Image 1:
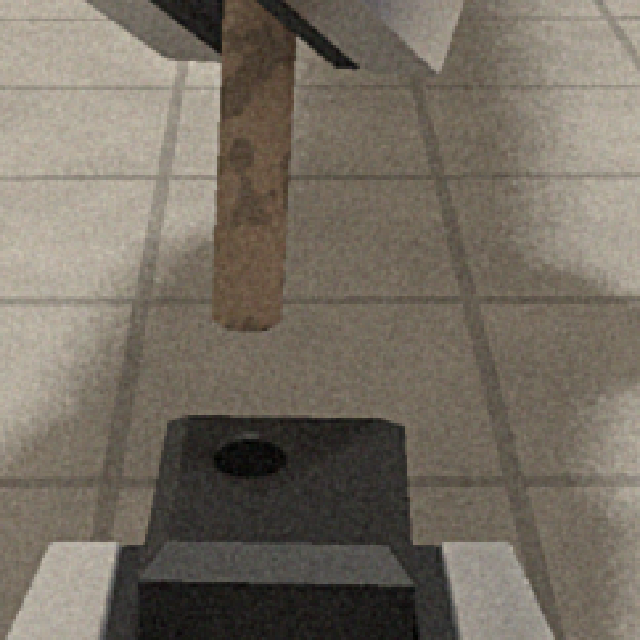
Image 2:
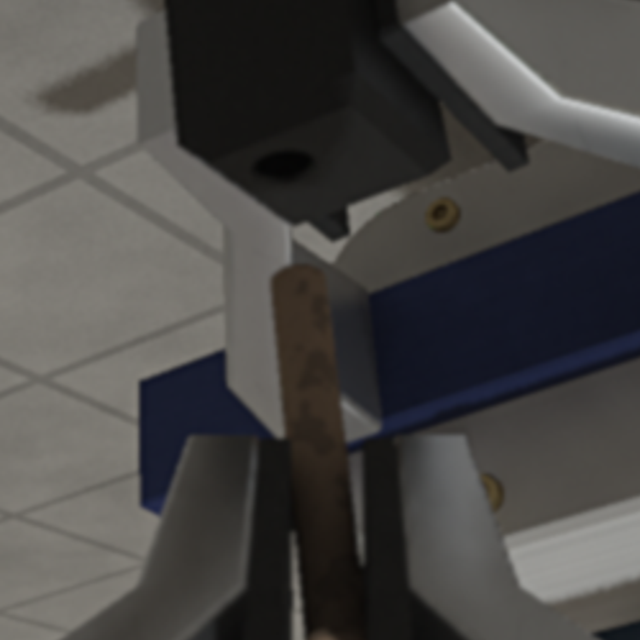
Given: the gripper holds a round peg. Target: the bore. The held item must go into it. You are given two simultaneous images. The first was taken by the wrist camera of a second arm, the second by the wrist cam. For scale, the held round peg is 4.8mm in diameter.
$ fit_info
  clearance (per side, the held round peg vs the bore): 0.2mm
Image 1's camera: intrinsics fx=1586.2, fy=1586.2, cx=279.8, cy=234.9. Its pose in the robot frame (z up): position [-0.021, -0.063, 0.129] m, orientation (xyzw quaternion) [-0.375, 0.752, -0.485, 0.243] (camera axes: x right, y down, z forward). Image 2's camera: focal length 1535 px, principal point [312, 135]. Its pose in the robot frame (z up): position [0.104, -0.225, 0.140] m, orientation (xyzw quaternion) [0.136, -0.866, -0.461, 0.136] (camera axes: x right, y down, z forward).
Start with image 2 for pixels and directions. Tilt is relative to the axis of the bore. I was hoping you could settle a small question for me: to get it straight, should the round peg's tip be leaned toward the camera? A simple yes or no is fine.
Yes

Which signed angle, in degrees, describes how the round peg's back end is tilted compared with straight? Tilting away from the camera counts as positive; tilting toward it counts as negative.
-8°

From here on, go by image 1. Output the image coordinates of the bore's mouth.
[249, 454]

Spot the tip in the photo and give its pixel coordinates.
[246, 321]

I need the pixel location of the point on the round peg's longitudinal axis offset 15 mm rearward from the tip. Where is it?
[256, 105]

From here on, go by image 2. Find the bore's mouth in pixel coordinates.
[283, 167]

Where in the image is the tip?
[297, 277]

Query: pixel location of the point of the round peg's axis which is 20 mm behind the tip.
[321, 493]

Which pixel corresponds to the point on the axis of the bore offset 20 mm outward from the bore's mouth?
[311, 377]

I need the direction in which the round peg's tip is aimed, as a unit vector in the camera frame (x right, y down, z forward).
[-0.10, -0.77, 0.63]

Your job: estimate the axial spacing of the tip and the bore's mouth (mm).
10.8

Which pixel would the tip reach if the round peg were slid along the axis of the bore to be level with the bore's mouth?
[283, 168]

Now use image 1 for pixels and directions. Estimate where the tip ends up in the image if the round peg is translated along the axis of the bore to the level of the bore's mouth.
[248, 454]

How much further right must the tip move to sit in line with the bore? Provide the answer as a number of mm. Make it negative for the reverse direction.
0.1
